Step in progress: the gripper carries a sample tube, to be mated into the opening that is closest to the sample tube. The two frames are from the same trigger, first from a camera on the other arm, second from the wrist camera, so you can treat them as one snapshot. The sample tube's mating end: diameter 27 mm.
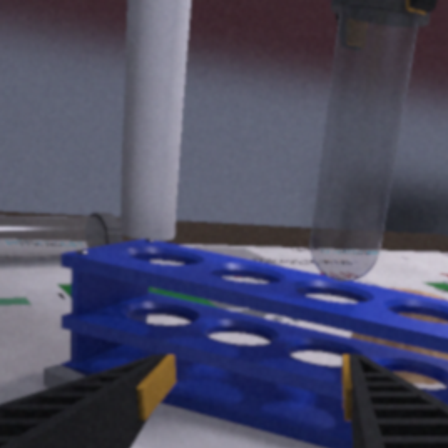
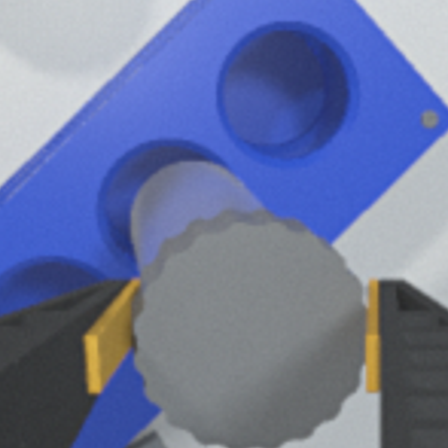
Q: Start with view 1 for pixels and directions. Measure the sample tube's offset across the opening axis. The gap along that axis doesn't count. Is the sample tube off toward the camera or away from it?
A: toward

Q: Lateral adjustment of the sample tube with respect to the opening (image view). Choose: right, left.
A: Left

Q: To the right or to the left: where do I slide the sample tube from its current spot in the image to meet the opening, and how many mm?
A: To the left, 2 mm

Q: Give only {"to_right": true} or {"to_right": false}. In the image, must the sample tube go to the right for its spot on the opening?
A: {"to_right": false}
